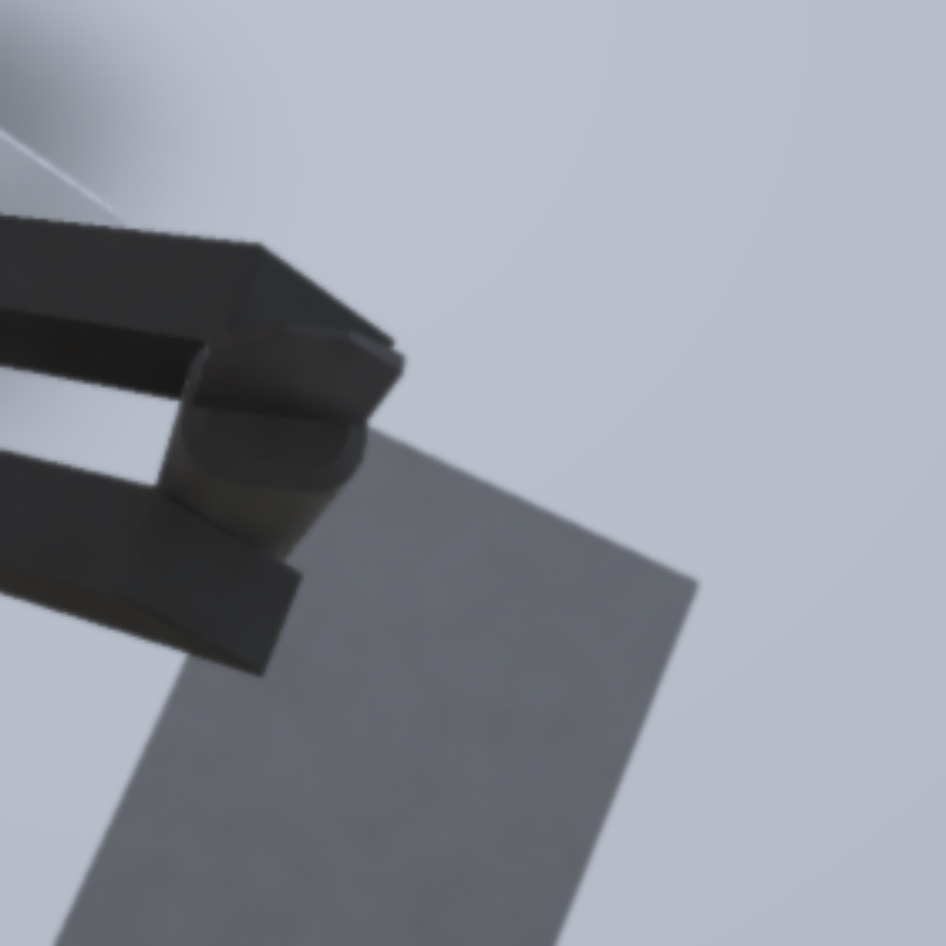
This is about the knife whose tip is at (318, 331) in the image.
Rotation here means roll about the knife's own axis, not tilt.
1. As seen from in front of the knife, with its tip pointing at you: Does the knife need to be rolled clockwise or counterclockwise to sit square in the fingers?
Clockwise
